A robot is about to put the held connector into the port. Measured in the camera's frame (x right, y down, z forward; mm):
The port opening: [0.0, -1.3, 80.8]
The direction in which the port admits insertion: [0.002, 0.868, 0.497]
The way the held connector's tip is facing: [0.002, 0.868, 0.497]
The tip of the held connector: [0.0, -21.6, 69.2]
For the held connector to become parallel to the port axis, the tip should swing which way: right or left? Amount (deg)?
0.0 deg
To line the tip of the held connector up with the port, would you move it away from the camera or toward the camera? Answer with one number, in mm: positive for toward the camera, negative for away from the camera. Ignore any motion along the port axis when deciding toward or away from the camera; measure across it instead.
0.0
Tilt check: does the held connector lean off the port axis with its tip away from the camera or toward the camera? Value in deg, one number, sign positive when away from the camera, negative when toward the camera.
0.0
